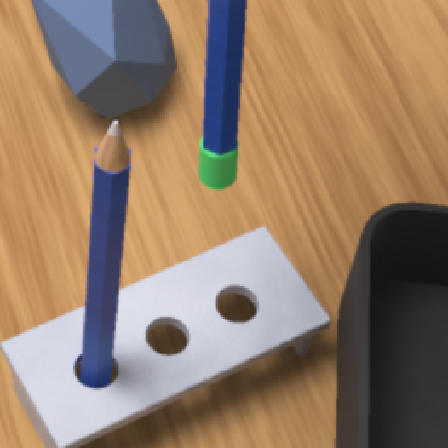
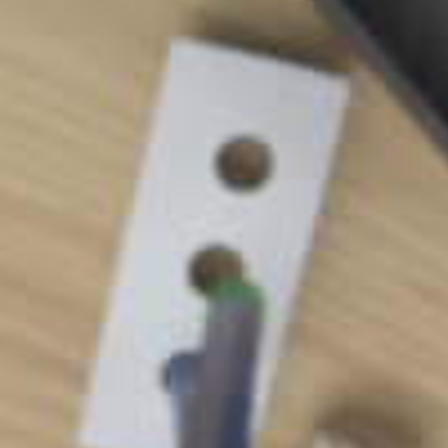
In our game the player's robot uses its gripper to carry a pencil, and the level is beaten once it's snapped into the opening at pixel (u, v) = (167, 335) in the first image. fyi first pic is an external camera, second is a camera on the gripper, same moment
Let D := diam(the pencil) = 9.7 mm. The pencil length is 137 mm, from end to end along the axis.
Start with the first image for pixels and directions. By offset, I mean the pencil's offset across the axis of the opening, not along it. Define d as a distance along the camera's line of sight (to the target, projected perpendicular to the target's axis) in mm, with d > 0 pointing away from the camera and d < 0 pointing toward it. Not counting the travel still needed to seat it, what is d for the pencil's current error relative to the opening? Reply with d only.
9

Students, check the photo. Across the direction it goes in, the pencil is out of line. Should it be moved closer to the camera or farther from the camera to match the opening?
Closer

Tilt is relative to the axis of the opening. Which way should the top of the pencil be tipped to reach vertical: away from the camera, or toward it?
toward

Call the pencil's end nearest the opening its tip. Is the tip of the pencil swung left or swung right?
It's swung right.

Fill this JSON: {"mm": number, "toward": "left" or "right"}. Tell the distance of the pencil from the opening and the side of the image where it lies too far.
{"mm": 6, "toward": "right"}
